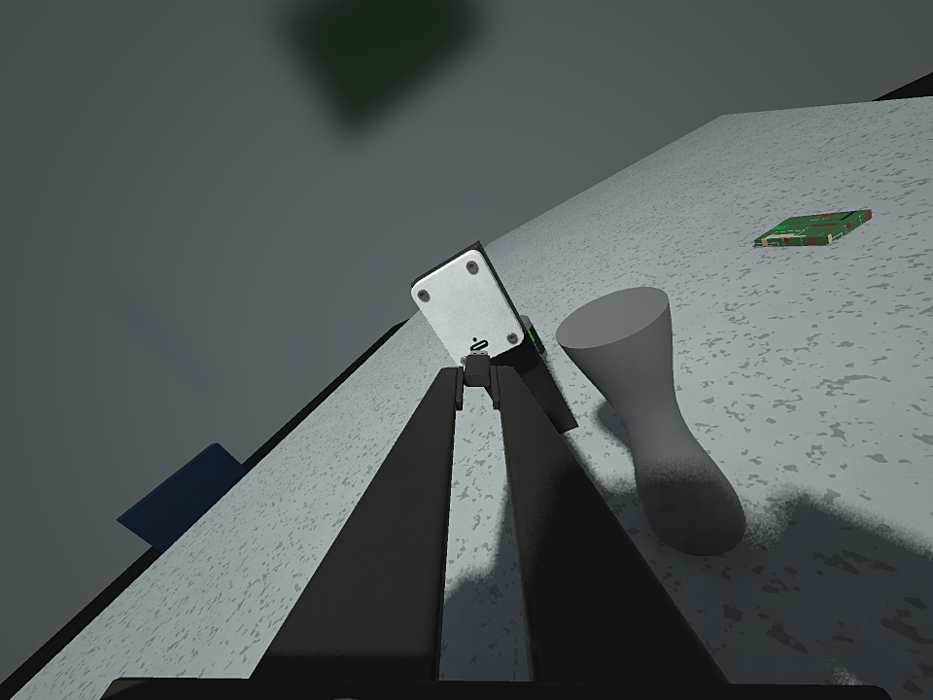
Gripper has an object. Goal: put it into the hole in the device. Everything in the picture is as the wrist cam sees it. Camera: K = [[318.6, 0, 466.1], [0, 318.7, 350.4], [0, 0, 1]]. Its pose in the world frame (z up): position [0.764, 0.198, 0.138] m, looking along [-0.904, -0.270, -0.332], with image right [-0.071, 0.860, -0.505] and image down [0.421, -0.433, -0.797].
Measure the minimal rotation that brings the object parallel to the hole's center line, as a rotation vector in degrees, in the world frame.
[0, 0, 0]

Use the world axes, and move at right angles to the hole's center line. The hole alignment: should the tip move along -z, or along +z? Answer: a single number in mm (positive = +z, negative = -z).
0.6

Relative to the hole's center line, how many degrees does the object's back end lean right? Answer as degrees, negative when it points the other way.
0

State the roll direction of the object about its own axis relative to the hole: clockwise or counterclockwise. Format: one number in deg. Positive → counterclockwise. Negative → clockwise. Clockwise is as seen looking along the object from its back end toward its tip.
-29

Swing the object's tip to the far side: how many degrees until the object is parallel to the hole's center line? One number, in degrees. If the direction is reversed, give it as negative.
0

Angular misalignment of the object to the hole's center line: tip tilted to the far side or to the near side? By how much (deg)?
0 deg

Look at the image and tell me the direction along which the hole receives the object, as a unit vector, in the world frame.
[-1.00, 0.00, 0.00]
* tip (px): [478, 352]
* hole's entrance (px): [479, 346]
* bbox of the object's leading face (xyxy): [470, 350, 487, 355]
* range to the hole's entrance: 15.7 cm
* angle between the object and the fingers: 6 deg
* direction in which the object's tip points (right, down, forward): [0.07, -0.42, 0.91]
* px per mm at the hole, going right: 2.0
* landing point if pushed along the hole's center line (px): [479, 347]
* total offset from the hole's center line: 0.6 mm
